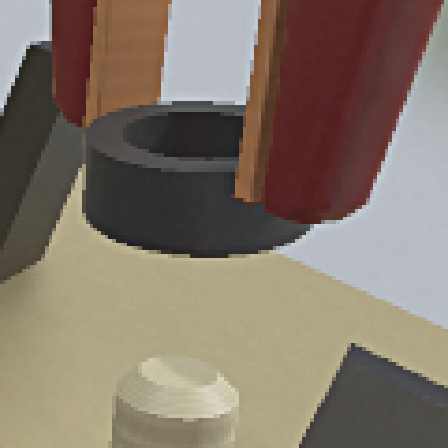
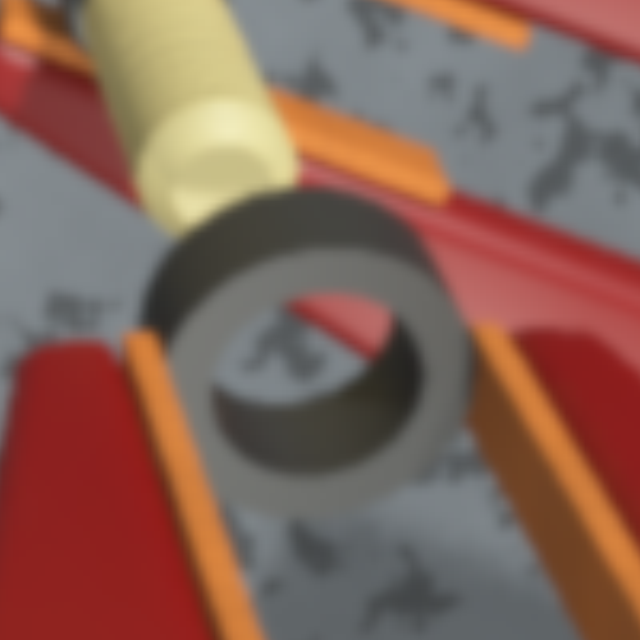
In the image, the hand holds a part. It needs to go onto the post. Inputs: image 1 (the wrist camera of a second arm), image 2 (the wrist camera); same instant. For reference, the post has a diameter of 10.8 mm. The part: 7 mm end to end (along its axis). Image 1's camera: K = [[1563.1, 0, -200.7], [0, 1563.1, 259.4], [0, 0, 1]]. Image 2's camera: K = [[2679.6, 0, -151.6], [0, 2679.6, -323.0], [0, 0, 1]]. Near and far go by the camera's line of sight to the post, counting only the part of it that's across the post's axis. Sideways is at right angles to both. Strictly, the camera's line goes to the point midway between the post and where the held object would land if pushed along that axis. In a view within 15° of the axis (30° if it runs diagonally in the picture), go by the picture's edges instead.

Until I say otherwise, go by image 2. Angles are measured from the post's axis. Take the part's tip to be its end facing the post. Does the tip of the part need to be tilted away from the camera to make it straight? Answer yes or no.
yes
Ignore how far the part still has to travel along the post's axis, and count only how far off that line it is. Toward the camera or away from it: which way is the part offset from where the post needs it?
Away
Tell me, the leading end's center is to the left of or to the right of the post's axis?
right
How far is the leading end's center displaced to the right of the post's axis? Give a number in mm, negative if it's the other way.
0.8
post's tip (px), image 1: (178,371)
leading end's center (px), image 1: (196,215)
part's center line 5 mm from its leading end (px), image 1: (199,160)
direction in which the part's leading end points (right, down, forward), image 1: [0.05, 0.92, 0.38]
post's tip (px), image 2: (223,189)
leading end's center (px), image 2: (289,315)
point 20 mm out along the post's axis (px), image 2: (292,353)
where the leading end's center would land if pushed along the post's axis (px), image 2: (238,194)
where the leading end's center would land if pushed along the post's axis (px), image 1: (181,376)
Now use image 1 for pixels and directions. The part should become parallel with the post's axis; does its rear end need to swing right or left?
right
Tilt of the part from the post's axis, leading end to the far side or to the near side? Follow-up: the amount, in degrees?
2.0 degrees to the far side
